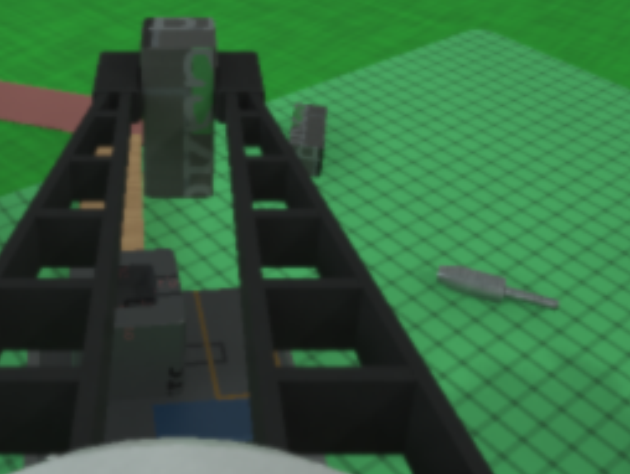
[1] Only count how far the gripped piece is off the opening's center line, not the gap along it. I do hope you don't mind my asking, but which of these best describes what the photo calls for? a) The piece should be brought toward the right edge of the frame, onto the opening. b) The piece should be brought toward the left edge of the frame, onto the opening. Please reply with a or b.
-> b
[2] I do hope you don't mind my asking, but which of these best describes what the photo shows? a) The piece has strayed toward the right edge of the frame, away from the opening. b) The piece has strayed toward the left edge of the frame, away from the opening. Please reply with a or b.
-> a
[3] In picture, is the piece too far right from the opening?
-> Yes
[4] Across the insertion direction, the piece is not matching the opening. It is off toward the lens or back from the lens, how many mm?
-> Toward the lens, 14.3 mm.
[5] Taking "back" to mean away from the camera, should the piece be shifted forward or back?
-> back
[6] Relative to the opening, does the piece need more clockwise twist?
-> No.
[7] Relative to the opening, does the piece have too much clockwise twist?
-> Yes.
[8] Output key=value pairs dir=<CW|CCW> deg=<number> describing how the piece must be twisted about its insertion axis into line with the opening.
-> dir=CCW deg=7
